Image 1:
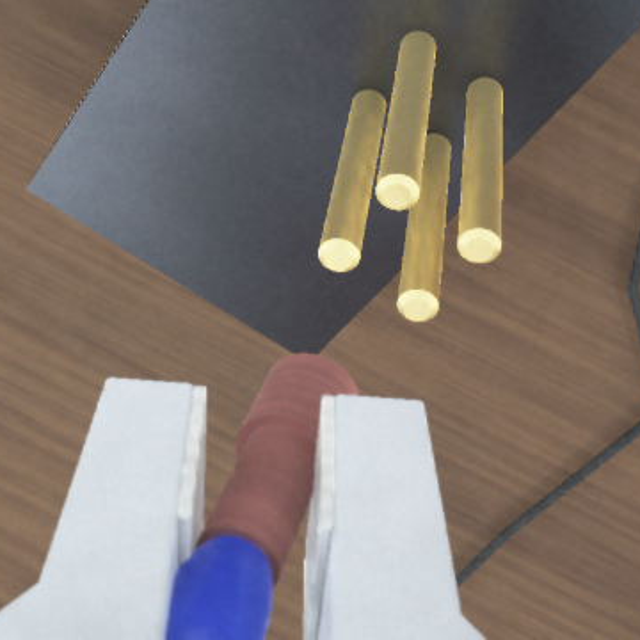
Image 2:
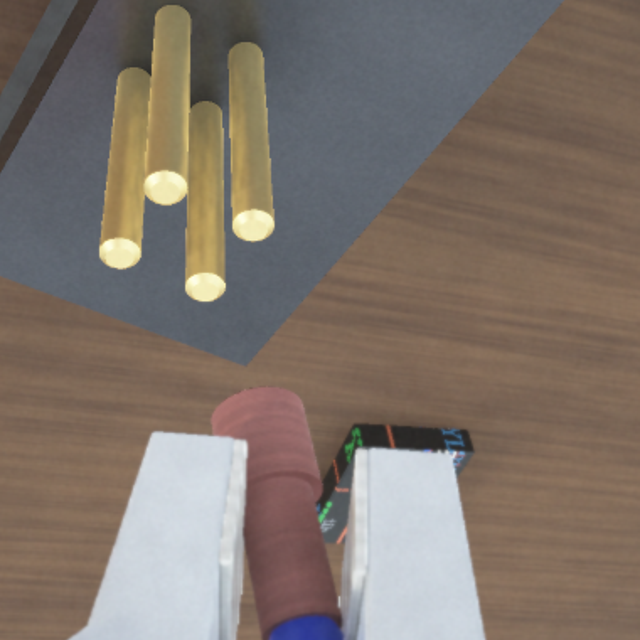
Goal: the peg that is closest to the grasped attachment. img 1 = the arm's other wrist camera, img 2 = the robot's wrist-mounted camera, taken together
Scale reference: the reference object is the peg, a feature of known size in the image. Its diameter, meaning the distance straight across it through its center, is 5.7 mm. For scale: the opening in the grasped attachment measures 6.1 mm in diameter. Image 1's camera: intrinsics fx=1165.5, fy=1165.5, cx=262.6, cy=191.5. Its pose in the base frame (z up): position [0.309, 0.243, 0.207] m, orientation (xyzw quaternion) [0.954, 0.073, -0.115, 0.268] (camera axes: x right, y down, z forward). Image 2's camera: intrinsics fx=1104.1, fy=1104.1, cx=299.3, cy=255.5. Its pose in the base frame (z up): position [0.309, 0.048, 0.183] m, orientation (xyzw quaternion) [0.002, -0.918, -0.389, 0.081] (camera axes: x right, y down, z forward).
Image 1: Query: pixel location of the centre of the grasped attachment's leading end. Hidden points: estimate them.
[313, 391]
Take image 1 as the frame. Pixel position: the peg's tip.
[338, 259]
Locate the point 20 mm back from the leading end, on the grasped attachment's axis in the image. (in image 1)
[259, 512]
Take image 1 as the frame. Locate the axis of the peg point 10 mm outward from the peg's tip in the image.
[328, 306]
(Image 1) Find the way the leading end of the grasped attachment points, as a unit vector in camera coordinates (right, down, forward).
[0.31, -0.46, 0.84]
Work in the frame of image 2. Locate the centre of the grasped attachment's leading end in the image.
[256, 412]
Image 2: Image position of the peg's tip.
[253, 230]
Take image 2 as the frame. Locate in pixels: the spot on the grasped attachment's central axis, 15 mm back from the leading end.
[280, 526]
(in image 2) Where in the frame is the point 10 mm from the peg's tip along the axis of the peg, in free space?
[255, 282]
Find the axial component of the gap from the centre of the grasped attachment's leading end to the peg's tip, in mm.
28.9 mm
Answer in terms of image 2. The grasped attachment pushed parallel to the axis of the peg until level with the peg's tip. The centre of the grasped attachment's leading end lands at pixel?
[250, 246]
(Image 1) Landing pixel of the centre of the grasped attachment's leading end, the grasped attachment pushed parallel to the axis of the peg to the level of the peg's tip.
[343, 242]
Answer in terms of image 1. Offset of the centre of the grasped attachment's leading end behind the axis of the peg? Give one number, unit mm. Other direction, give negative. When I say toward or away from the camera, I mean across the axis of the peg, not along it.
-3.1
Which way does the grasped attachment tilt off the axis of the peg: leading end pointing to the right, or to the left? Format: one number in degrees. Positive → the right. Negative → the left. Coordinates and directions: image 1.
8
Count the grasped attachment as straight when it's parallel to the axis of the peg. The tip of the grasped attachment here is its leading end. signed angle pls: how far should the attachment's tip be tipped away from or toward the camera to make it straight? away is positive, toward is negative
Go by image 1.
-4°
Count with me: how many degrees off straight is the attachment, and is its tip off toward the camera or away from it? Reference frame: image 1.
4 degrees, away from the camera.
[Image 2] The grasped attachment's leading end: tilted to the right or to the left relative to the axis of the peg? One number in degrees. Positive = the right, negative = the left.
-8
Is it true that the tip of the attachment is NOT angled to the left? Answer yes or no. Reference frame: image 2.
no
